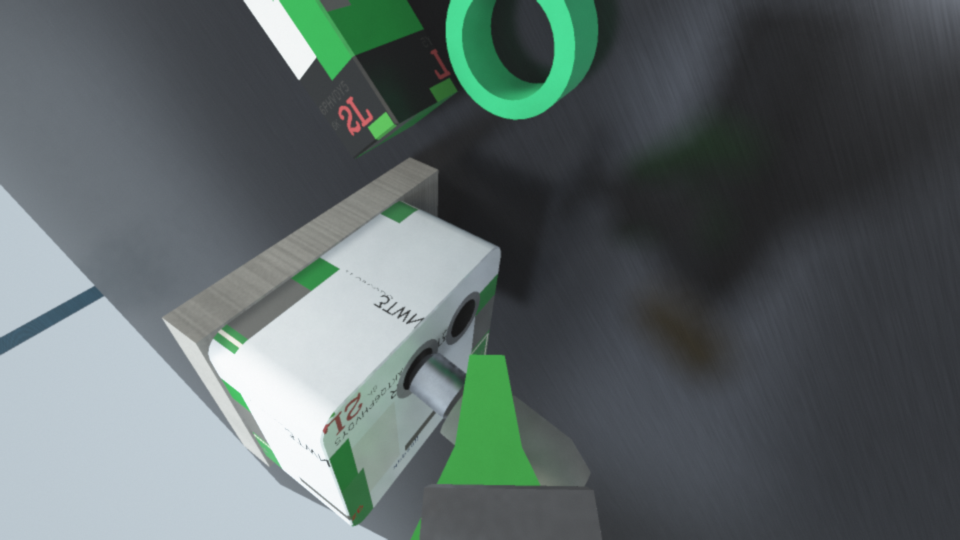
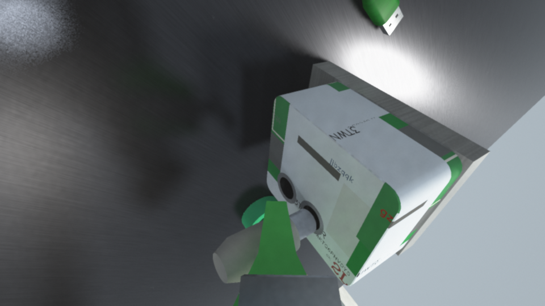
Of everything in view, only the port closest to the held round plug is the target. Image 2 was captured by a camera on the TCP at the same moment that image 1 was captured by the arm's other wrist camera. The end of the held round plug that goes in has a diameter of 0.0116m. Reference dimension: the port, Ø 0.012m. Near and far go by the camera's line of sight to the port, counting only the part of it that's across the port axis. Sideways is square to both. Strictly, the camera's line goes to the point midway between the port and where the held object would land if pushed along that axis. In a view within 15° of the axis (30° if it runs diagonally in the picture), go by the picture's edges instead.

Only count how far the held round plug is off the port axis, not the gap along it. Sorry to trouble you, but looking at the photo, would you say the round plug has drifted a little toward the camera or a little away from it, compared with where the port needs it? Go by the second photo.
away

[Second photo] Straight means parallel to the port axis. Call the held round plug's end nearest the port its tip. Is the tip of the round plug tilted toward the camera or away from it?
away

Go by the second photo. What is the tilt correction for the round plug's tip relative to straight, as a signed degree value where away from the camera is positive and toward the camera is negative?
-8°

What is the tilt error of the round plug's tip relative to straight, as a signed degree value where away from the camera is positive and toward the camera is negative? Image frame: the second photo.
+8°
